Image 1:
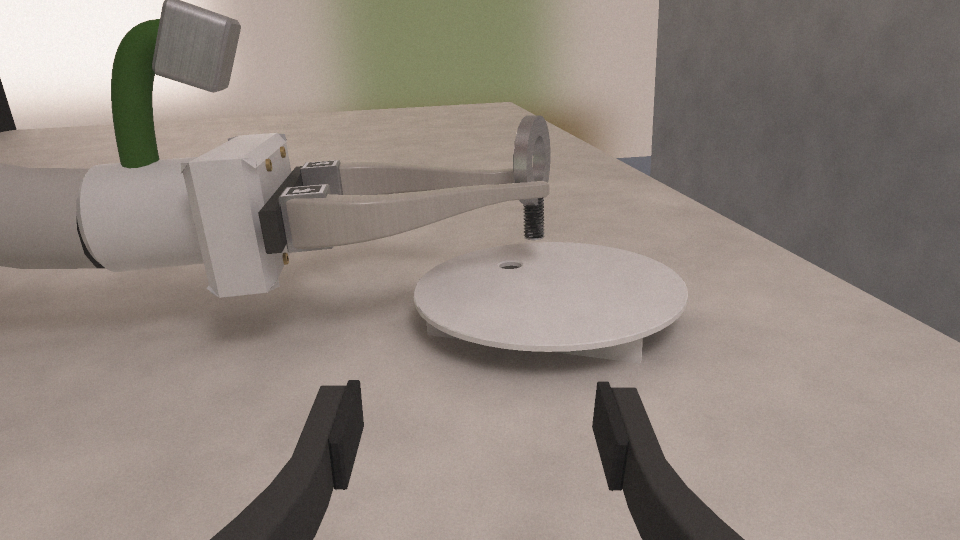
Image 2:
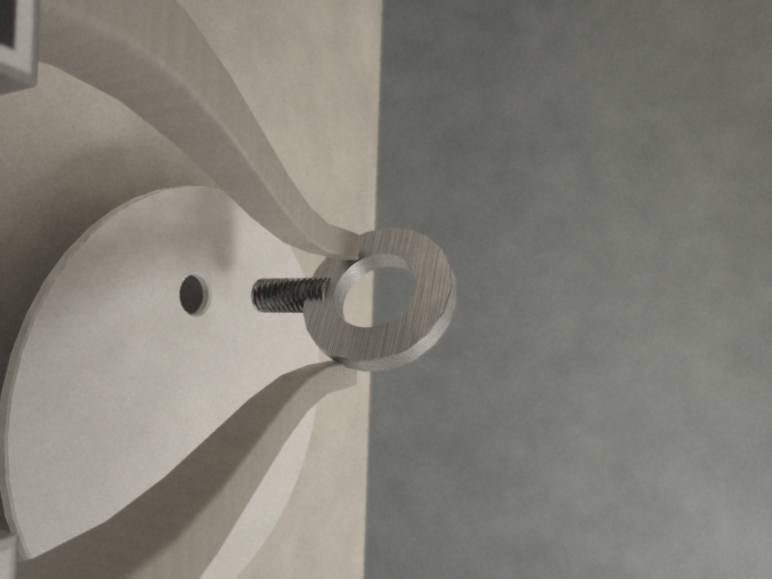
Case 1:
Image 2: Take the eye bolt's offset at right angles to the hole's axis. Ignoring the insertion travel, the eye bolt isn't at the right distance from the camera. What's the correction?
Bring it closer to the camera.
